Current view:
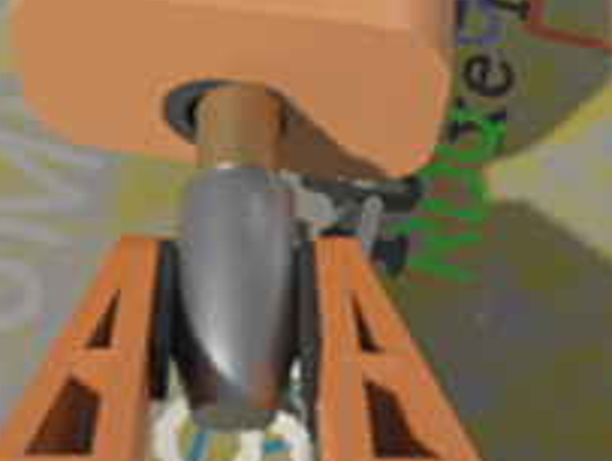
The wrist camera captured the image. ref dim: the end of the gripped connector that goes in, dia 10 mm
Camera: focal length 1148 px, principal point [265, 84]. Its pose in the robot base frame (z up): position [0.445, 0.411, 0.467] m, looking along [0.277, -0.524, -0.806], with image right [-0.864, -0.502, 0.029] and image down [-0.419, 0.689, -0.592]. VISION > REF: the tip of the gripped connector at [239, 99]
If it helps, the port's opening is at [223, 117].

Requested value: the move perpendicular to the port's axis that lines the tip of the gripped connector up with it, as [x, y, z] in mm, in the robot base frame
[1.9, 0.8, -5.3]
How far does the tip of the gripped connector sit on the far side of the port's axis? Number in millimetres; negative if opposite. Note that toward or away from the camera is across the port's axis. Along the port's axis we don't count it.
-5.5
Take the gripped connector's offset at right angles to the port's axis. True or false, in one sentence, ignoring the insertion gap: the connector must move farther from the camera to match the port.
True, it must move farther from the camera.
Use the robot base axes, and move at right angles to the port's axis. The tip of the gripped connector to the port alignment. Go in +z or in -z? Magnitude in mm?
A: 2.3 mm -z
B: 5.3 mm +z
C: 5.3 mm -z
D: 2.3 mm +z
C
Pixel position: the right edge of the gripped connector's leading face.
[267, 101]
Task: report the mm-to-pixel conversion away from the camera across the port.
4.4
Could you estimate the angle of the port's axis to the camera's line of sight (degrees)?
56 deg
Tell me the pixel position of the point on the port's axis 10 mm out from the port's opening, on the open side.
[211, 184]
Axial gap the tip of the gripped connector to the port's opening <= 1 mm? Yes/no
yes
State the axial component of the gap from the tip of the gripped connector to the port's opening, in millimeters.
0.6 mm
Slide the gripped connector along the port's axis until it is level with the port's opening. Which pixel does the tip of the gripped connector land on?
[240, 95]
